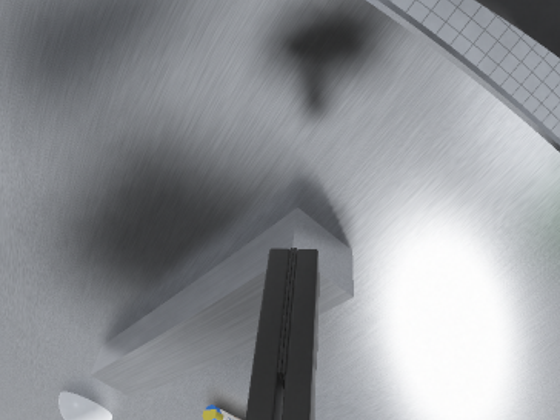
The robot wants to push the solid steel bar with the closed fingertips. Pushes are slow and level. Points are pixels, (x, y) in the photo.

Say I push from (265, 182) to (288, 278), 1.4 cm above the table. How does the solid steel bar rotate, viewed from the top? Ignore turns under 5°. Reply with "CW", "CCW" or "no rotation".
CW
